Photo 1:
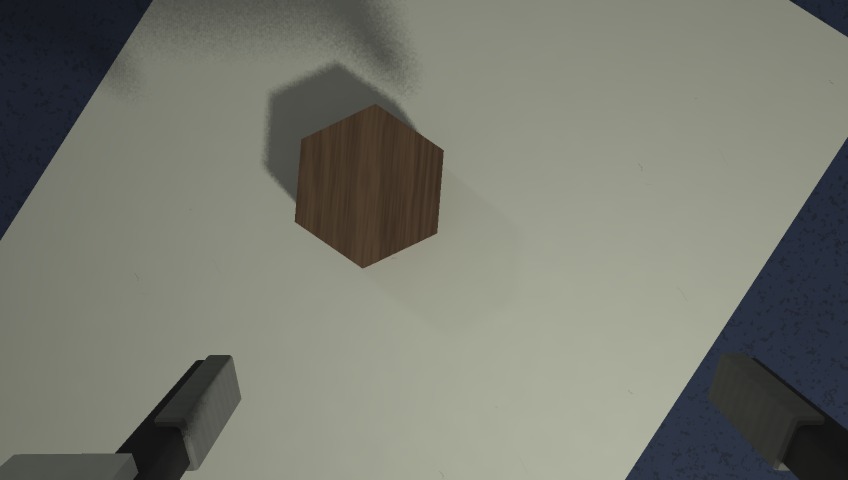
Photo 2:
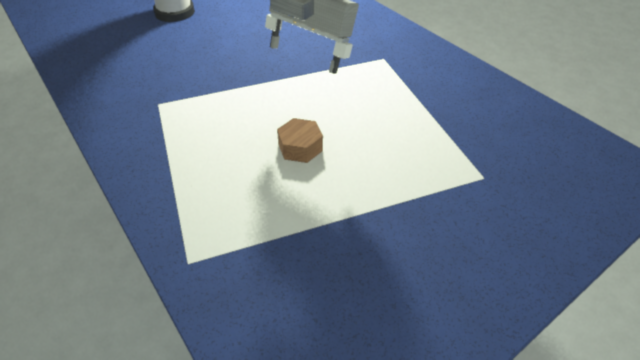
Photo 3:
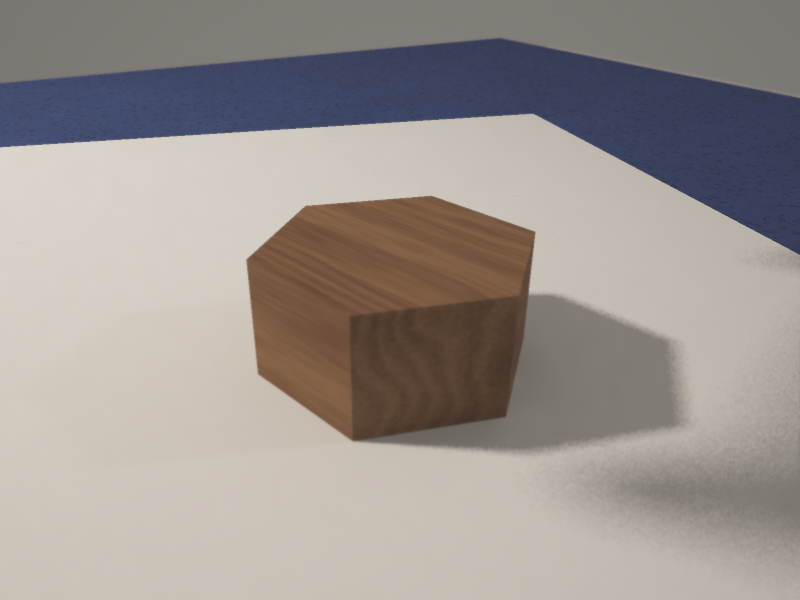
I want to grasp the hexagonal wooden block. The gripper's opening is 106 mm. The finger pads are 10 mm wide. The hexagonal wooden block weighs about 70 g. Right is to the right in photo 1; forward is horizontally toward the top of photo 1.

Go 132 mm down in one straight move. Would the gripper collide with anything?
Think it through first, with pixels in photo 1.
Path of the gripper's tip: (473, 376) to (446, 294)
Height above the table: 120 mm to -12 mm
After 118 mm, a finger hits the table at (556, 306).
Answer: Yes.
